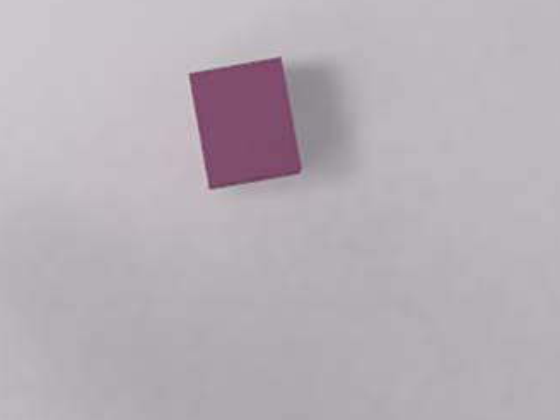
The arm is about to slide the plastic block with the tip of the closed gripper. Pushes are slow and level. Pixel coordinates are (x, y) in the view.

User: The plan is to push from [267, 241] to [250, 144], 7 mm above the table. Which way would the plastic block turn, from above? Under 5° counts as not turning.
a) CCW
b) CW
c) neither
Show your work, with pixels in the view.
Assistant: In the view, it goes mostly up.
The center of mass is at [244, 124].
The push's line passes through the center of mass.
Pushing up, through the center of mass, slides it with almost no turn.
Answer: c
